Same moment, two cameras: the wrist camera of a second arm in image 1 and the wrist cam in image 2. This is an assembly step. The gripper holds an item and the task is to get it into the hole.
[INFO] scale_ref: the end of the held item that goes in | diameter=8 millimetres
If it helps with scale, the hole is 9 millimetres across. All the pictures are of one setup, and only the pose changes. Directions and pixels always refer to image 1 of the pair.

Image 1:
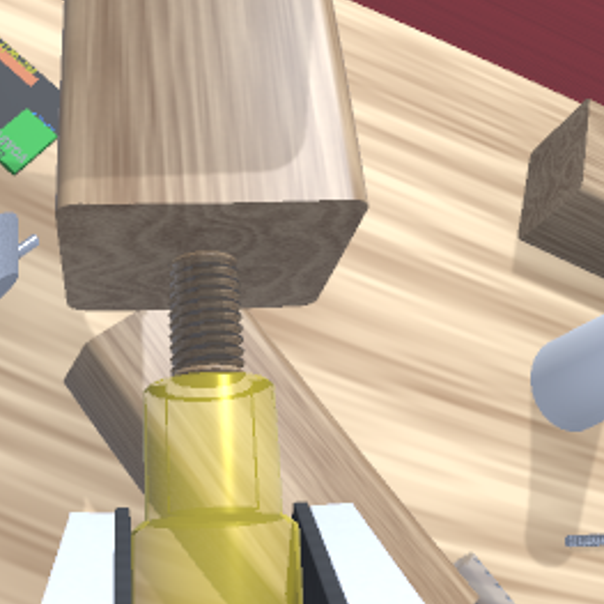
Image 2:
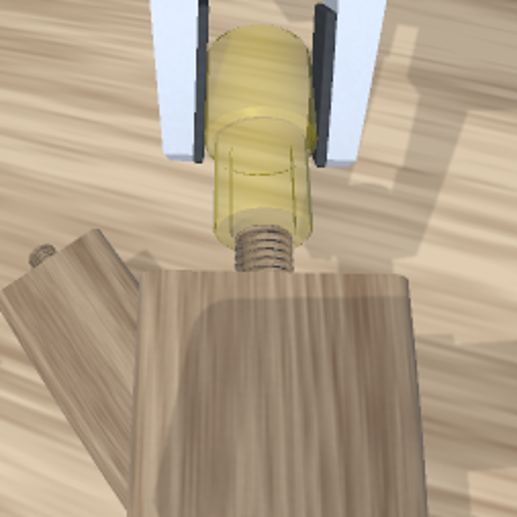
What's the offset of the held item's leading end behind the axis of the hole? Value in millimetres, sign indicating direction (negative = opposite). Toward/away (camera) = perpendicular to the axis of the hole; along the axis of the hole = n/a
0.0
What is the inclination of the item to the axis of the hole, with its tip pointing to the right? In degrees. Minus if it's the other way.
0
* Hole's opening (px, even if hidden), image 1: (208, 387)
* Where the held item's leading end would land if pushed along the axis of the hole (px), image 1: (208, 387)

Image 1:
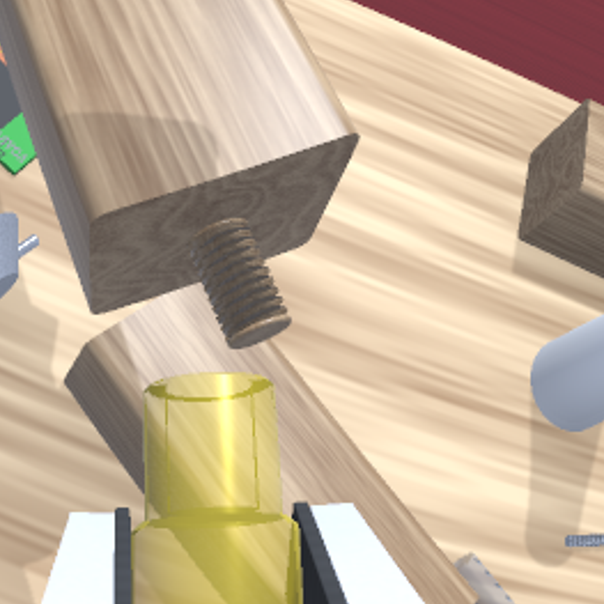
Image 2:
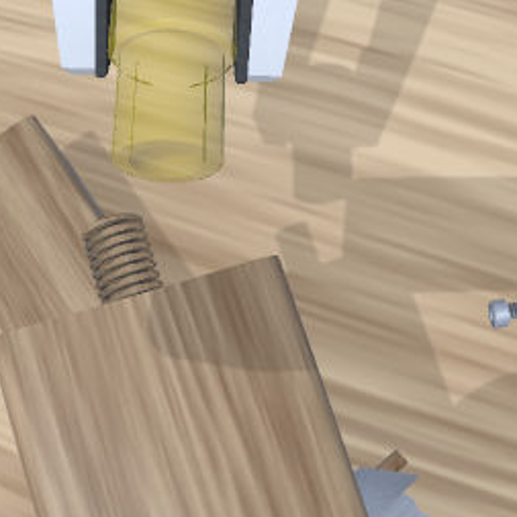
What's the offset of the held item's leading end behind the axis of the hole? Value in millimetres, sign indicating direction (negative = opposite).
4.9
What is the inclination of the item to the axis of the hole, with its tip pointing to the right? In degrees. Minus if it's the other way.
19
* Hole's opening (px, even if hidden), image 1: (208, 387)
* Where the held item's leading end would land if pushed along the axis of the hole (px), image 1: (265, 394)

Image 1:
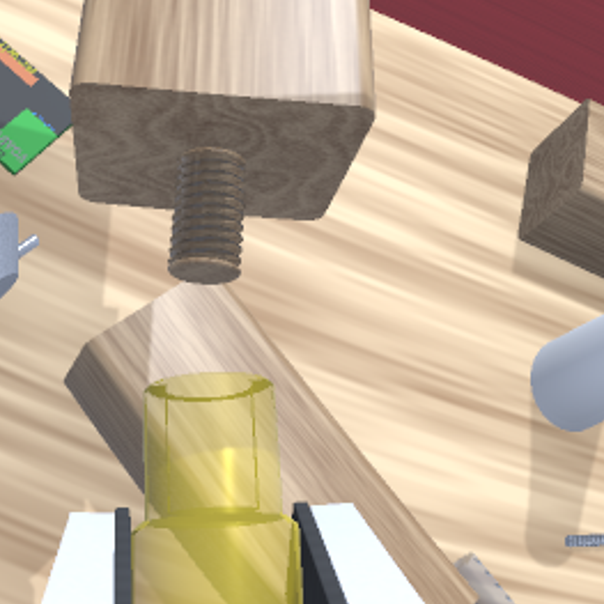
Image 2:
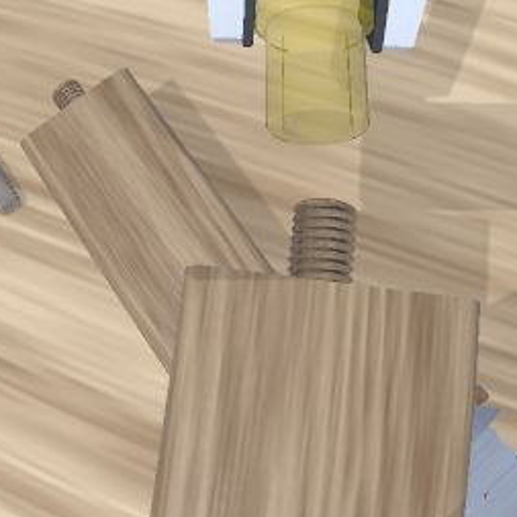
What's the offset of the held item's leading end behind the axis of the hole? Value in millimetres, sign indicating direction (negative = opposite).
-3.1
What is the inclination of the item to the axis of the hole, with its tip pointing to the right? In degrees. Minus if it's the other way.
-7
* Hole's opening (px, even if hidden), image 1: (208, 387)
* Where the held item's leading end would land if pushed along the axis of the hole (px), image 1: (209, 380)

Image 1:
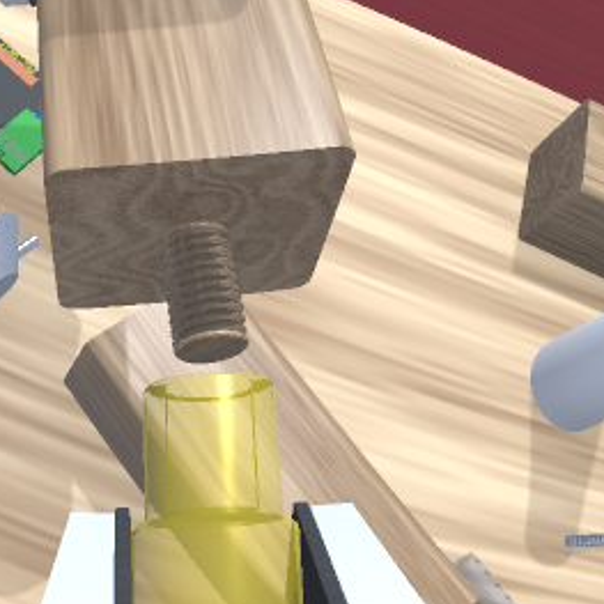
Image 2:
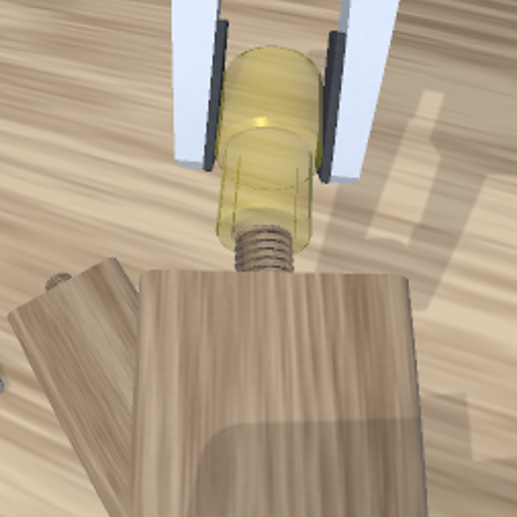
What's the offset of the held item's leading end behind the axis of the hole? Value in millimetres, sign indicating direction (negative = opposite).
-3.5
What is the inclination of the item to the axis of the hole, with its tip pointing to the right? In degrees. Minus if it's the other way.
5
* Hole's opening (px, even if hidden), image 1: (208, 387)
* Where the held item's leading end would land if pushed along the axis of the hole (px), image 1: (213, 378)

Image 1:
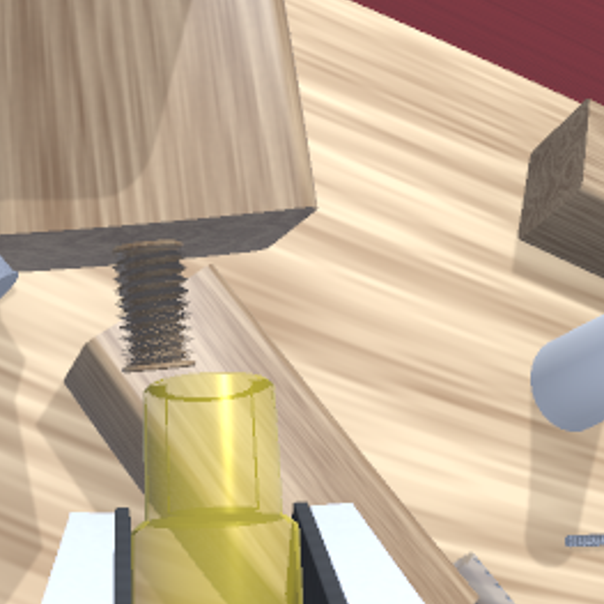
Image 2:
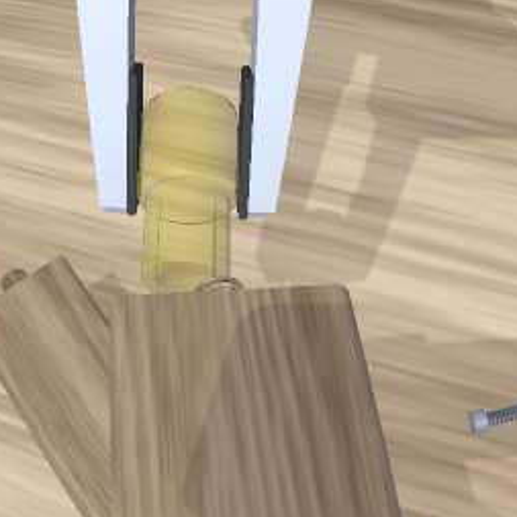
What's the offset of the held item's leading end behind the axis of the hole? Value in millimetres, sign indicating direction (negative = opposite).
-0.8
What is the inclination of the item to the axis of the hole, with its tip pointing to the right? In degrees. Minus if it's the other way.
4
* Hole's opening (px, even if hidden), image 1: (208, 387)
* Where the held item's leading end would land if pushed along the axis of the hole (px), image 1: (159, 387)

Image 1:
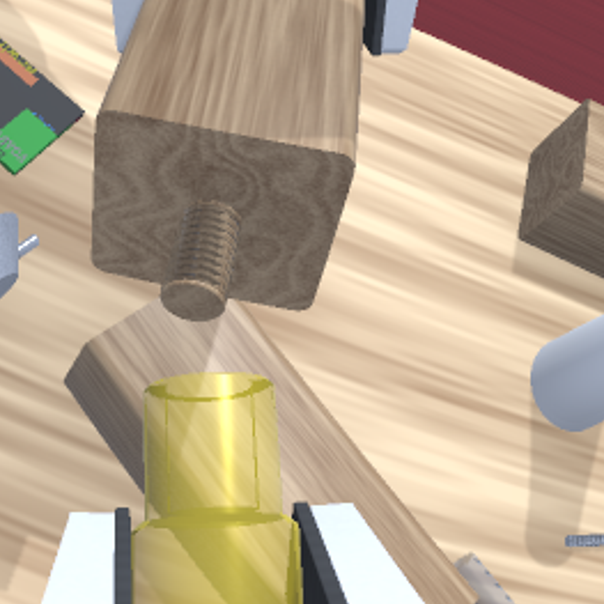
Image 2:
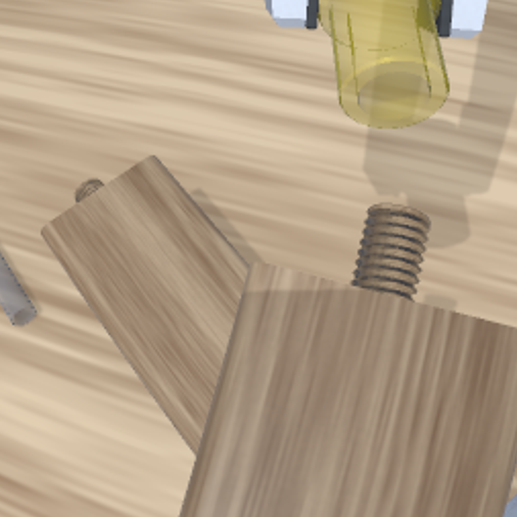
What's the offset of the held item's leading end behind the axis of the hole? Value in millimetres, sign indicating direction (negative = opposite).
7.2
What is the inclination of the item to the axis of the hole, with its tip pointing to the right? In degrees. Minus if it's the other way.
-13
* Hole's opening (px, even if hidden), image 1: (208, 387)
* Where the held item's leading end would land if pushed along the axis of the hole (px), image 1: (195, 403)
